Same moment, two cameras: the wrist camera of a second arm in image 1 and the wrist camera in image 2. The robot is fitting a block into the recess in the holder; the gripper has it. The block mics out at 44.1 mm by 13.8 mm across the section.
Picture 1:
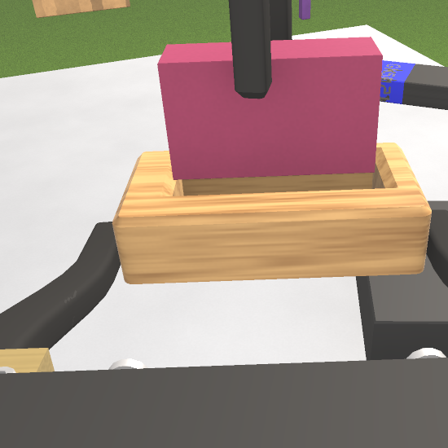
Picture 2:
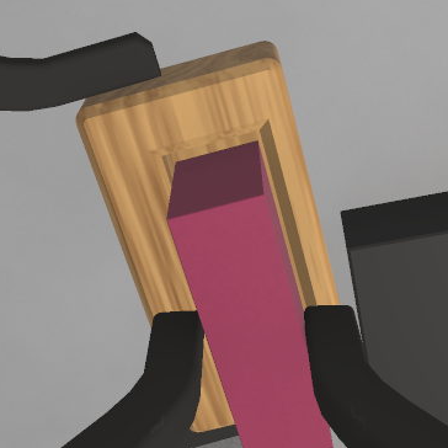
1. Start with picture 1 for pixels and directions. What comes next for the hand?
It's lined up and straight, so slide it straight in.

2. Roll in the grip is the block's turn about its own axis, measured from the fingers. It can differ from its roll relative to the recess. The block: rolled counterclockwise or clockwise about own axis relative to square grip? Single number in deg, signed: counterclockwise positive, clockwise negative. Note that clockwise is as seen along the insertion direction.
13
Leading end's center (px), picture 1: (273, 162)
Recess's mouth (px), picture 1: (277, 170)
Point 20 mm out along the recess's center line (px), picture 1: (275, 84)
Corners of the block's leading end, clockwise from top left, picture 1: (180, 153), (364, 146), (374, 172), (173, 180)
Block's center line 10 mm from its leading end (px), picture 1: (271, 121)
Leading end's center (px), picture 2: (251, 271)
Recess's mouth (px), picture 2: (247, 273)
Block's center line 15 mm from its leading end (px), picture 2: (254, 310)
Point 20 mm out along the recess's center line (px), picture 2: (250, 327)
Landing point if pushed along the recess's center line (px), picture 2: (251, 267)
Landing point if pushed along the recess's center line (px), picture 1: (273, 168)
